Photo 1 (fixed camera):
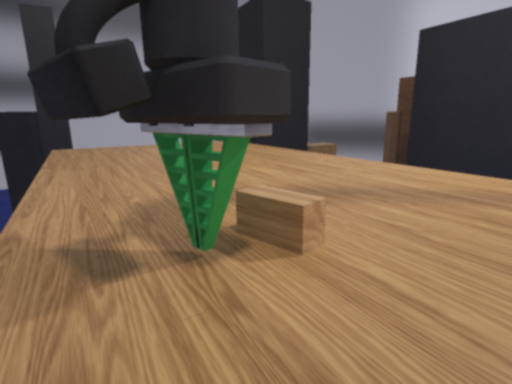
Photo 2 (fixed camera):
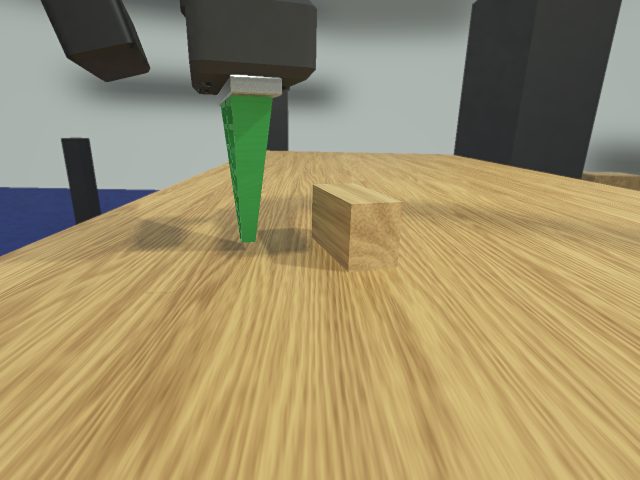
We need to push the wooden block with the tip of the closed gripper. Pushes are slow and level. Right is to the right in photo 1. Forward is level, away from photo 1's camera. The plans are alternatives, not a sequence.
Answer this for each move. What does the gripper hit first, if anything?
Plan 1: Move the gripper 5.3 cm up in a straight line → Nothing
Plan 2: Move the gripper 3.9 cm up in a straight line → Nothing
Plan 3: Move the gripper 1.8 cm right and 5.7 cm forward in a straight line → The wooden block
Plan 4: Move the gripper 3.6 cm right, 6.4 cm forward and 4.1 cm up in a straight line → The wooden block
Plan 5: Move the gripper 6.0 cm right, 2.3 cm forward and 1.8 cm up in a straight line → The wooden block
